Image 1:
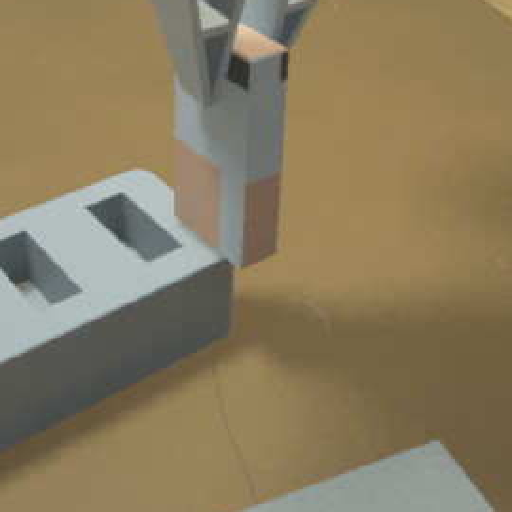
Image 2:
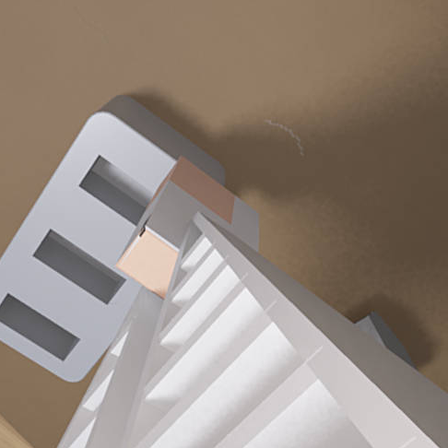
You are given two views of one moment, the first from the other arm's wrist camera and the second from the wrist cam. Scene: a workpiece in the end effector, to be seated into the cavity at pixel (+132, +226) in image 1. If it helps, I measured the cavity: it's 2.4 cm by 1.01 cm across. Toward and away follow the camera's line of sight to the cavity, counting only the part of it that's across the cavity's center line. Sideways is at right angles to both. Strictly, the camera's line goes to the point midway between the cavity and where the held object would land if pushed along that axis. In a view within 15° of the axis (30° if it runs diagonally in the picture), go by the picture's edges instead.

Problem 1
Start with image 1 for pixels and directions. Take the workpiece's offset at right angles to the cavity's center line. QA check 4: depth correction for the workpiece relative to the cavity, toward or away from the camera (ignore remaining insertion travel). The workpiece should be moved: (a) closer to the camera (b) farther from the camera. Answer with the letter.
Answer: b
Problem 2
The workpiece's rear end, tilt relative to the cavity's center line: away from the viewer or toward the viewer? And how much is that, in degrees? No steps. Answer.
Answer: away, 2°
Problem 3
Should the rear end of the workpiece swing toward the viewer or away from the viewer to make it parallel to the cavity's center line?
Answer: toward
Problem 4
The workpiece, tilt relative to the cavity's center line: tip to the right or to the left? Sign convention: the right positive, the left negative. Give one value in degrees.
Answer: 0
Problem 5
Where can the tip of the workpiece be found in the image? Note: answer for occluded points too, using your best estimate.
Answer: (223, 236)
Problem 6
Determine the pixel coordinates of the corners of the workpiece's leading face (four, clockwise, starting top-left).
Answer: (177, 217), (207, 205), (272, 255), (241, 270)
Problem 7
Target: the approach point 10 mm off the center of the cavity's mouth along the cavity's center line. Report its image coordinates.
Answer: (132, 188)
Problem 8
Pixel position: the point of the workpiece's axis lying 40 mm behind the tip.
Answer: (229, 67)
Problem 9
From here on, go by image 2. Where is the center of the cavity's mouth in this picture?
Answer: (128, 198)
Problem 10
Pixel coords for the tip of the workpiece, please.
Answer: (209, 198)
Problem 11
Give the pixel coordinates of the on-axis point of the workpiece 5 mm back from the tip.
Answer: (207, 205)
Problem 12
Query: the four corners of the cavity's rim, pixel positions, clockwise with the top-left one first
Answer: (99, 154), (179, 211), (157, 240), (78, 186)
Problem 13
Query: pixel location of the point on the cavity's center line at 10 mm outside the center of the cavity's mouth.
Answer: (120, 213)
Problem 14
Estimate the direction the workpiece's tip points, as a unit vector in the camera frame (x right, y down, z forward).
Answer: [0.12, -0.42, 0.90]
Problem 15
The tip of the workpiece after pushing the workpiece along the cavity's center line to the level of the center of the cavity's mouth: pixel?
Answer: (209, 196)
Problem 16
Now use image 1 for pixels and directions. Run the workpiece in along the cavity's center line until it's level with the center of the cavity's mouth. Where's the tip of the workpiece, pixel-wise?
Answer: (223, 242)
